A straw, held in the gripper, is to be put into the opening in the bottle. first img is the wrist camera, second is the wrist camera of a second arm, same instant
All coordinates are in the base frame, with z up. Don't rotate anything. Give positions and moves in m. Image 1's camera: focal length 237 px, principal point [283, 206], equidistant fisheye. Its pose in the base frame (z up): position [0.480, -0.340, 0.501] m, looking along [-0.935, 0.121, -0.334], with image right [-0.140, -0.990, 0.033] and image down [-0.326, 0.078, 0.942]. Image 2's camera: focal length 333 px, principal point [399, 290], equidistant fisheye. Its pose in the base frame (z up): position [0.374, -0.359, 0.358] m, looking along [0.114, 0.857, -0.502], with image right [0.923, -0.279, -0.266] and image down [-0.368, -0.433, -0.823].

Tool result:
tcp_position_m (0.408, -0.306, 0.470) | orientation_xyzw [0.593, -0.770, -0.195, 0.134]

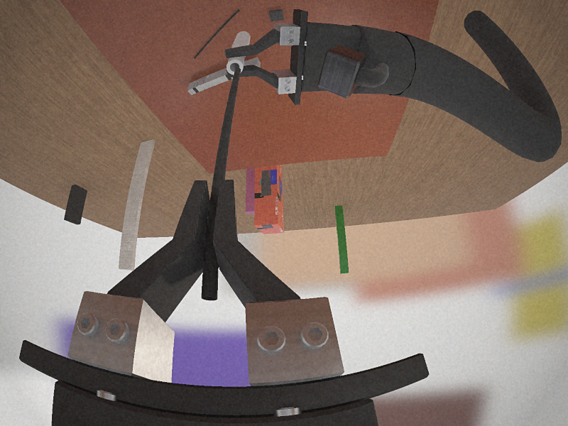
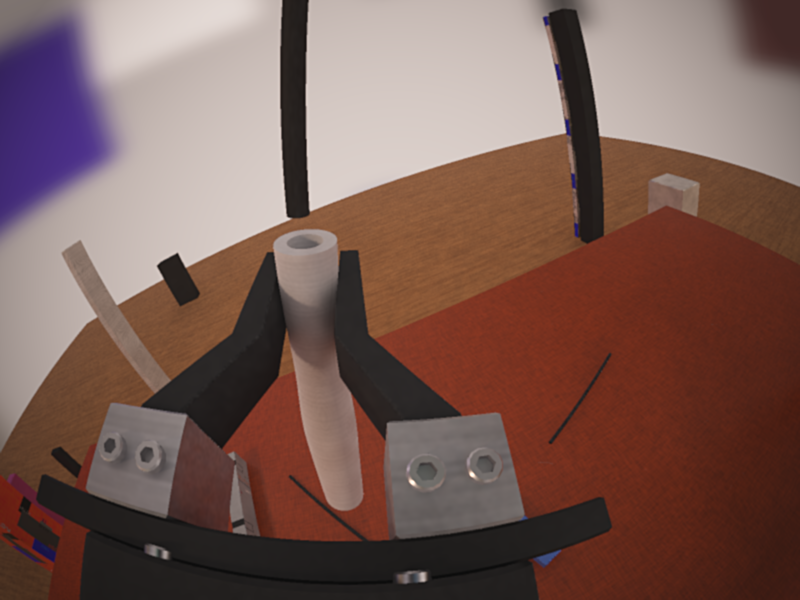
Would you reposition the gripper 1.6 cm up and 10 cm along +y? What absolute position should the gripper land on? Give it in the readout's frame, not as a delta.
(0.408, -0.206, 0.486)
